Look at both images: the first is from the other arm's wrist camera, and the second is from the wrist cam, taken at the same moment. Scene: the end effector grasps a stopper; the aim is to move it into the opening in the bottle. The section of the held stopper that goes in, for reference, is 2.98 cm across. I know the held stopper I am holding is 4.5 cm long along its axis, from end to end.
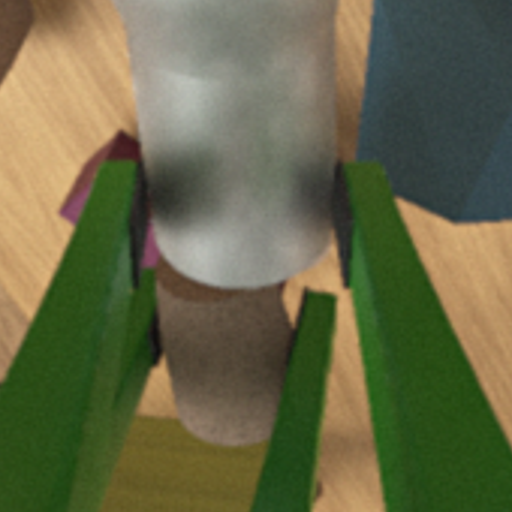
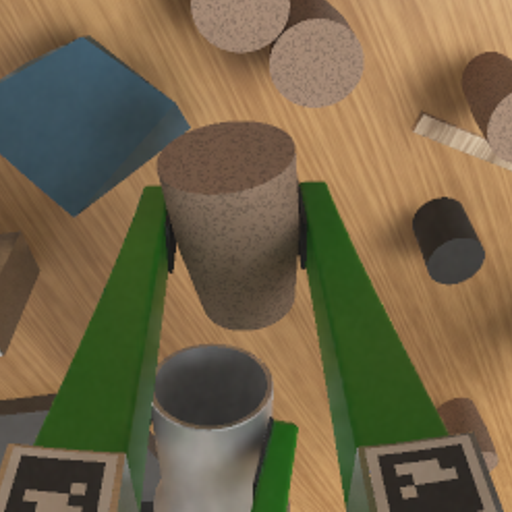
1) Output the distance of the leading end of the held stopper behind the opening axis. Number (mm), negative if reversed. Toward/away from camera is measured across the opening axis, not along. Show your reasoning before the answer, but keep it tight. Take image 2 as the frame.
Image 2: leading end at [248, 298], opening at [210, 384]
Image 1: leading end at [210, 263], opening at [244, 222]
Let g be the gap along the axis, d the offset away from image 2's camera, and s the offset to the right in image 2
s ≈ 10.8 mm
In image 2 it looks 22.1 mm out along the axis: 0.68 g + 0.74 d - 0.03 s = 22.1
In image 1 it looks 8.2 mm out along the axis: 0.71 g - 0.67 d - 0.21 s = 8.2
Solving: g = 23.2 mm, d = 9.0 mm
So: 9.0
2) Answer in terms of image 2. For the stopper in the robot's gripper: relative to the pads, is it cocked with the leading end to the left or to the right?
Right
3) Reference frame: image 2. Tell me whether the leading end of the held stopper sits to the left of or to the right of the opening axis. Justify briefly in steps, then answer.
Leading end at [248, 298], opening at [210, 384]
Gap along the axis ≈ 23.3 mm
Pushed straight in, it lands at [249, 359]
Its miss has a component of 39.8 px to the right
Scale that way ≈ 3.67 px/mm
Offset = 39.8 / 3.67 = 10.8 mm
So: Right
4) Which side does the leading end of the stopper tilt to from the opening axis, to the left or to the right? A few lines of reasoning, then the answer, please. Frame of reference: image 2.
Leading end at [248, 298]
30 mm back along its center line: [233, 207]
If it were straight, that would be at [247, 202]
The difference has a component of 13.7 px to the left
At about 4.24 px/mm, that's 13.7 / 4.24 = 3.2 mm
Its back end leans asin(3.2 / 30) = 6° that way, so its leading end points to the right
So: Right
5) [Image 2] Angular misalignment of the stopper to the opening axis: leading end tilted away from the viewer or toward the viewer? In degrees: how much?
Away, 3 degrees
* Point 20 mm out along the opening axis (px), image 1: [248, 292]
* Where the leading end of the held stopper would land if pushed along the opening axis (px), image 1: [202, 183]
